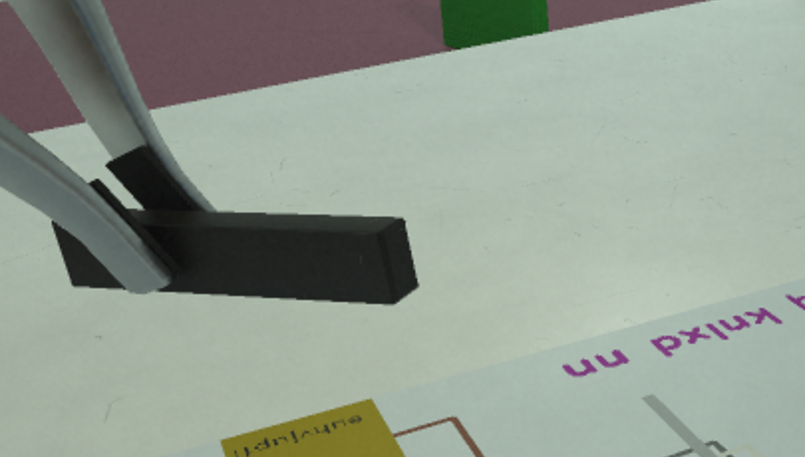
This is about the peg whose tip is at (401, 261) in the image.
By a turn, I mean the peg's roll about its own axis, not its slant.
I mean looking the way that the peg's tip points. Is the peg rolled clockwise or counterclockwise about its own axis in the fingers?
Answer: counterclockwise
